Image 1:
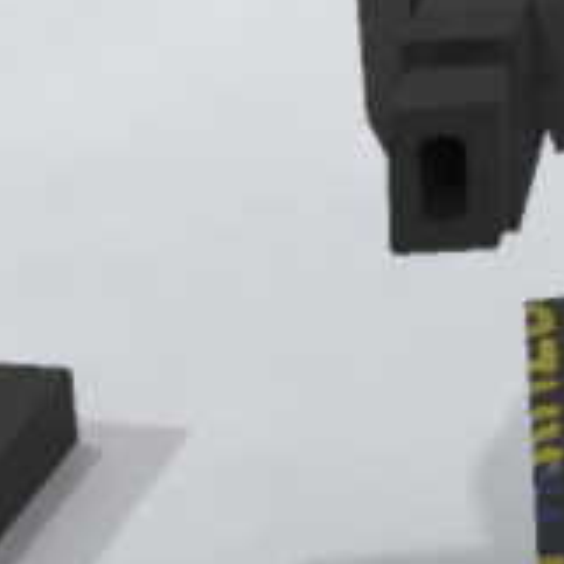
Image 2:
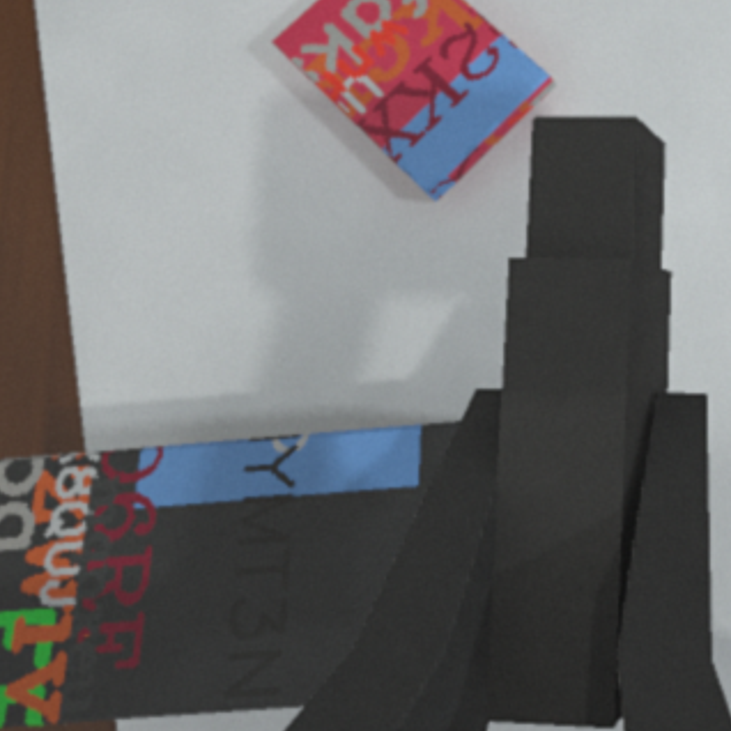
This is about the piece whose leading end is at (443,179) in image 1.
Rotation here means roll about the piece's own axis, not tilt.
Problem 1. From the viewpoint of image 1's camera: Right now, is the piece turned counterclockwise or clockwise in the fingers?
Clockwise
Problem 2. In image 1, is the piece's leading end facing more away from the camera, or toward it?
Toward
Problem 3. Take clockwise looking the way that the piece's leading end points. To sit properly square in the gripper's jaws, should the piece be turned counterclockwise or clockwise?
Clockwise
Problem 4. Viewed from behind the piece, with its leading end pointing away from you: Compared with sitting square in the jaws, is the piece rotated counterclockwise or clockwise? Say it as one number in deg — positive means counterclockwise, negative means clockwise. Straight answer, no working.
5.3
